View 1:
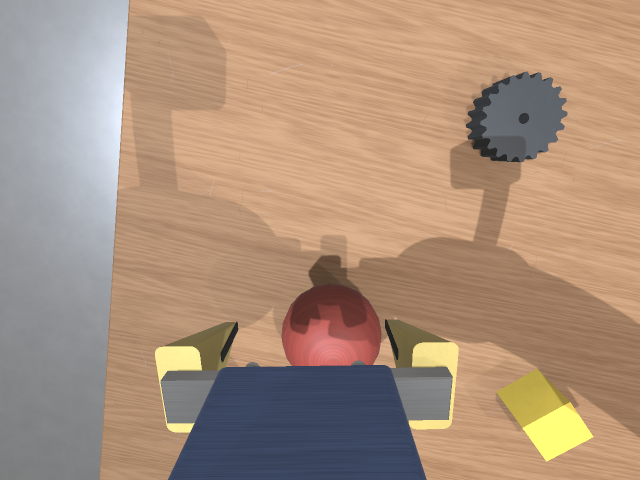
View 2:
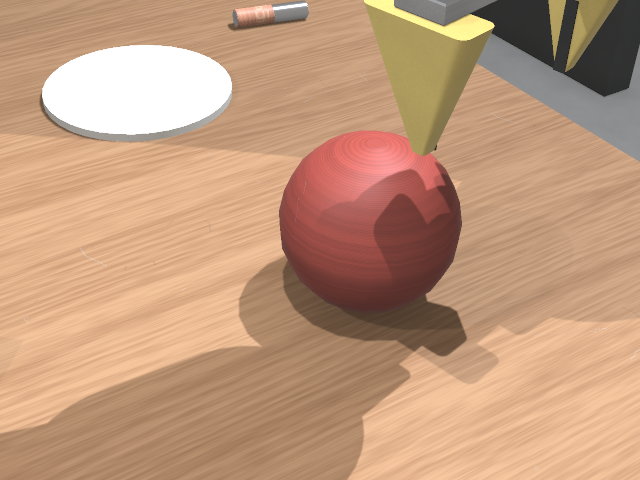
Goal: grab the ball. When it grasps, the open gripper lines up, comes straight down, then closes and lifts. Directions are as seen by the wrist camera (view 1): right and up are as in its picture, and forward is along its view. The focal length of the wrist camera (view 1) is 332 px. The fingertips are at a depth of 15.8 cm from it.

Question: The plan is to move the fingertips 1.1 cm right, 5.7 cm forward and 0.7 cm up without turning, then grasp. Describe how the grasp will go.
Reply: It slips out as the fingers close.

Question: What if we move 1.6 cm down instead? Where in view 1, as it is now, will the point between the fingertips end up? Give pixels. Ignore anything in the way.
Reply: (311, 359)

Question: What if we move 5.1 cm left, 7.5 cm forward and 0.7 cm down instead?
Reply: (240, 307)

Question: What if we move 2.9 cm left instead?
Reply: (250, 324)

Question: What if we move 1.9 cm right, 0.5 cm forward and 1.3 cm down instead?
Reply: (350, 348)
